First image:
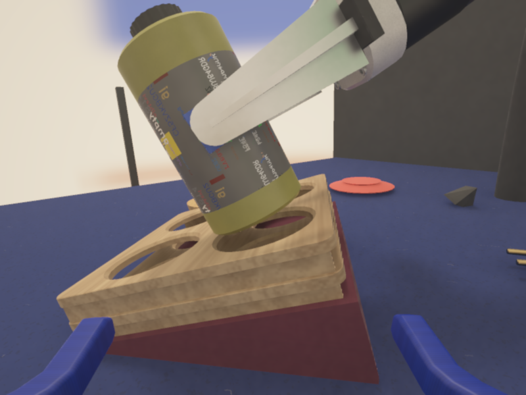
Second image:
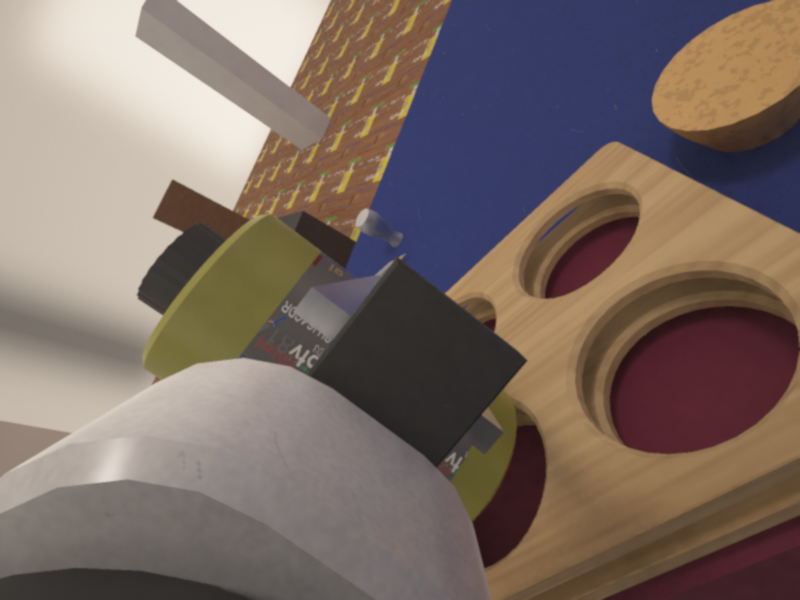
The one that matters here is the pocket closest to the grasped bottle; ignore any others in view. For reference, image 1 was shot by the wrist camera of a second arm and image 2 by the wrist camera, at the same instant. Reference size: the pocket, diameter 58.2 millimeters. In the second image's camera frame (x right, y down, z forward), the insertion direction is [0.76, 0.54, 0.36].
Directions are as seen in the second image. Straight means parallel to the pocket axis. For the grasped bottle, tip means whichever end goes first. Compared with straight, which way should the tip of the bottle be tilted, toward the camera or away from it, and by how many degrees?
Away from the camera, 9°
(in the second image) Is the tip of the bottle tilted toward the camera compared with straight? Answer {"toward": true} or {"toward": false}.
{"toward": true}
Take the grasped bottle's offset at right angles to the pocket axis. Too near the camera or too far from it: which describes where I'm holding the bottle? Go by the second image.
Too near the camera.
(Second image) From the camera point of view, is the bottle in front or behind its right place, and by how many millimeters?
In front, 1.2 mm
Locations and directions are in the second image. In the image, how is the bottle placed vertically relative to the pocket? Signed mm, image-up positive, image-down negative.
+2.3 mm
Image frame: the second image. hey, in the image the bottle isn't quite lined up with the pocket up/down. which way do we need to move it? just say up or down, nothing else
down
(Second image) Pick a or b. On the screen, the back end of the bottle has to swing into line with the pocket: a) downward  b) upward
a
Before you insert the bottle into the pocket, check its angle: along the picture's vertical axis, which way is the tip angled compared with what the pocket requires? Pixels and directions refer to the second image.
Down
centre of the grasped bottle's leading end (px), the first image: [258, 210]
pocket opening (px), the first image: [263, 226]
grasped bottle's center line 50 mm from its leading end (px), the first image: [215, 132]
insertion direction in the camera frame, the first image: [0.30, 0.93, 0.19]
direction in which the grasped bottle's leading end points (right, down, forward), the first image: [0.46, 0.87, 0.19]
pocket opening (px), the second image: [473, 475]
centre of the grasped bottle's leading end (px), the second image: [459, 459]
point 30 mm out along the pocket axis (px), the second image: [409, 440]
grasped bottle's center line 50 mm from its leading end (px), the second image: [342, 378]
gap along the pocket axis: 9.5 mm
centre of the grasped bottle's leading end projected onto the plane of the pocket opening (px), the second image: [478, 470]
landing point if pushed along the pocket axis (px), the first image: [263, 225]
